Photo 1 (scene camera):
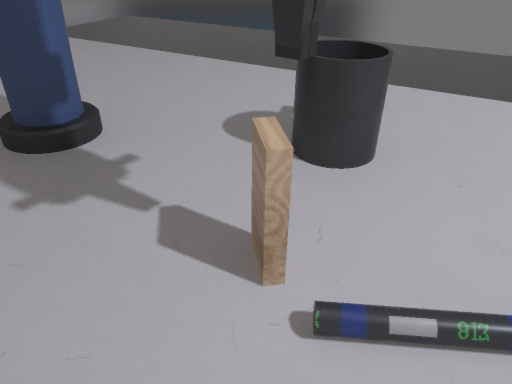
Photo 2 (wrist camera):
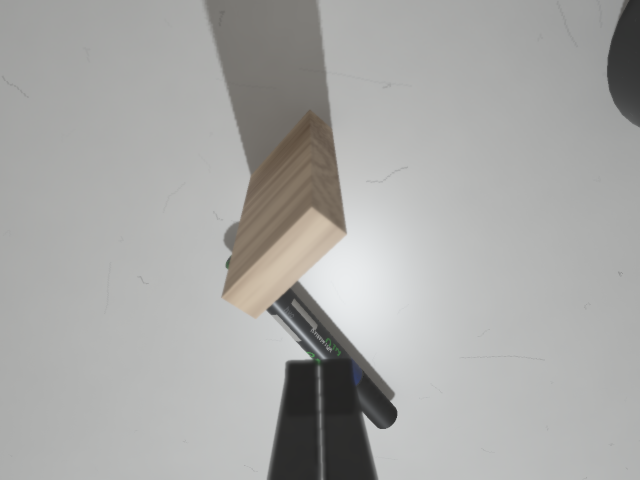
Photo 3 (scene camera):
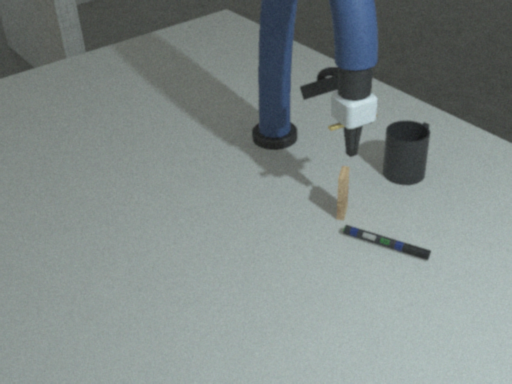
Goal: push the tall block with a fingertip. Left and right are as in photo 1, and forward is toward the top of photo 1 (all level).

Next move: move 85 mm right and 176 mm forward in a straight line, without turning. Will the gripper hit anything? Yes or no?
No
